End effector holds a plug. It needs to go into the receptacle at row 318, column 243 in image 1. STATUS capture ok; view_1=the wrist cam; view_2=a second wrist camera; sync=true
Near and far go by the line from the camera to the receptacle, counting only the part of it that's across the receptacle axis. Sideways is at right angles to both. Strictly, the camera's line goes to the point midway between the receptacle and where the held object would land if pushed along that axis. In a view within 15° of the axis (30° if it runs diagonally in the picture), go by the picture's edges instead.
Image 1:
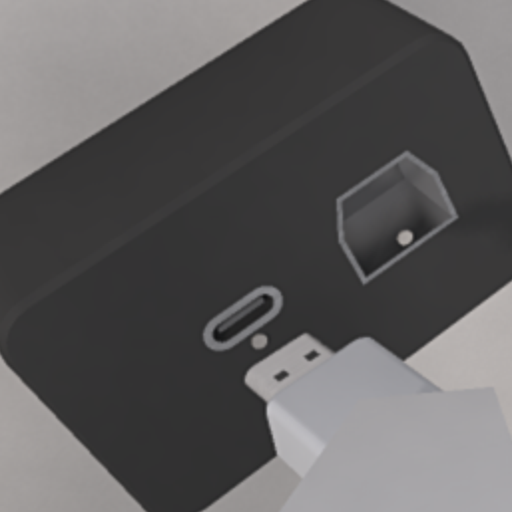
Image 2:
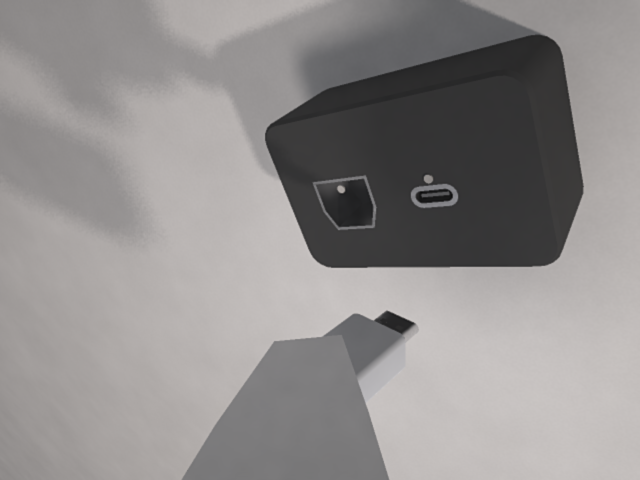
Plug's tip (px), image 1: (278, 358)
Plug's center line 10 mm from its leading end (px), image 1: (341, 409)
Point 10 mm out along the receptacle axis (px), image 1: (273, 359)
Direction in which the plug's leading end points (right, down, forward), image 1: [-0.69, -0.38, 0.62]
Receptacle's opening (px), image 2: (433, 196)
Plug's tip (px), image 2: (401, 321)
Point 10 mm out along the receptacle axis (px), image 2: (416, 217)
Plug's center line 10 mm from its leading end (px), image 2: (369, 347)
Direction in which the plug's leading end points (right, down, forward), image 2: [0.69, -0.39, 0.61]
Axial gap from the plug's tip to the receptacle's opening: 26.9 mm
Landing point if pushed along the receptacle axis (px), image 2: (448, 249)
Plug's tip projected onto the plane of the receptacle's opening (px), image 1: (191, 241)

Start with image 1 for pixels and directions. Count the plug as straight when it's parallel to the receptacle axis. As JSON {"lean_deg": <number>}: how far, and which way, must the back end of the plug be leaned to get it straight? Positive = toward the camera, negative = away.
{"lean_deg": 8.2}

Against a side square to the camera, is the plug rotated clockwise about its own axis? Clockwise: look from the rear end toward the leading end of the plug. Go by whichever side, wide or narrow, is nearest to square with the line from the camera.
Yes

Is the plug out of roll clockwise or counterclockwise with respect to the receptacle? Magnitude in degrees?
Clockwise, 14.7°

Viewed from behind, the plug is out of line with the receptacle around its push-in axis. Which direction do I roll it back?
Counterclockwise

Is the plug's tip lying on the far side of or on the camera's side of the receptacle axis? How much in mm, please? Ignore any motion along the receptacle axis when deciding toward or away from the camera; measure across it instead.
Camera's side, 13.8 mm

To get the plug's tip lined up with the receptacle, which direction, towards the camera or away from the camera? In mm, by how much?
Away, 13.8 mm
